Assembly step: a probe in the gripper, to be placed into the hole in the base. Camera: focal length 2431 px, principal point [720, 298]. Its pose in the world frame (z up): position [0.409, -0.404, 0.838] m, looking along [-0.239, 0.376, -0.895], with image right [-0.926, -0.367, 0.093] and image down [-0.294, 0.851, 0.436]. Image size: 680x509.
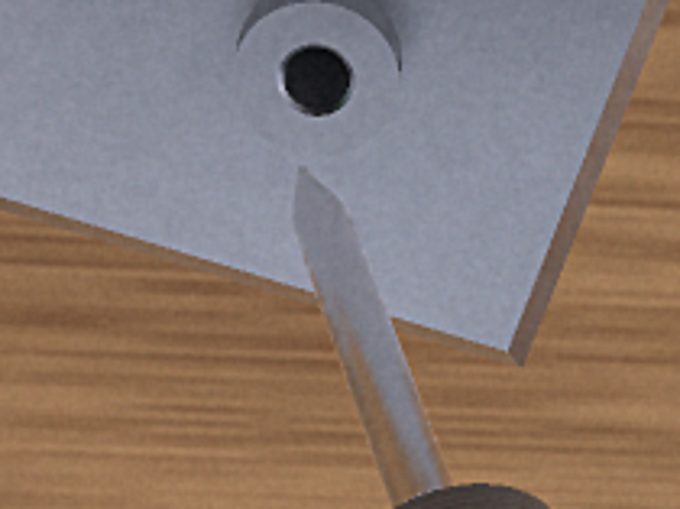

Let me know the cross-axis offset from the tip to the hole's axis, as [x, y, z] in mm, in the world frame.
[0.0, -0.2, 0.0]
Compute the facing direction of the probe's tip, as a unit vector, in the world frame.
[0.32, -0.13, -0.94]
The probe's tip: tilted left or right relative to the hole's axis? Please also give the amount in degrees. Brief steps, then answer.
Tip at [301, 169]
20 mm back along its center line: [389, 406]
If it were straight, that would be at [275, 333]
The difference has a component of 125.6 px right
At about 21.06 px/mm, that's 125.6 / 21.06 = 6.0 mm
Its tail end leans asin(6.0 / 20) = 17° that way, so its tip points left
Final answer: left, 17 degrees
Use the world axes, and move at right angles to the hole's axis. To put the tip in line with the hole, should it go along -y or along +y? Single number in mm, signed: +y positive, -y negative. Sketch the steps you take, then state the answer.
Move right ≈ 0.0 mm, along [-0.99, -0.16, 0.00]
Move farther from the camera ≈ -0.2 mm, along [-0.16, 0.99, 0.00]
y: 0.0 × -0.16 + -0.2 × 0.99 = -0.2 mm
Final answer: -0.2
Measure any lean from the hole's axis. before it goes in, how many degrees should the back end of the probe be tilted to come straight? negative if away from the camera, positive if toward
+11°
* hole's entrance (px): [316, 80]
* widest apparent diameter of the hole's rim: 68 px
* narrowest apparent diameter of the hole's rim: 62 px
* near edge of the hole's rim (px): [321, 49]
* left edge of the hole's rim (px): [282, 74]
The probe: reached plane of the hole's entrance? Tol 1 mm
no
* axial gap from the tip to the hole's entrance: 13.2 mm
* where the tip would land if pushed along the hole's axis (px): [315, 83]
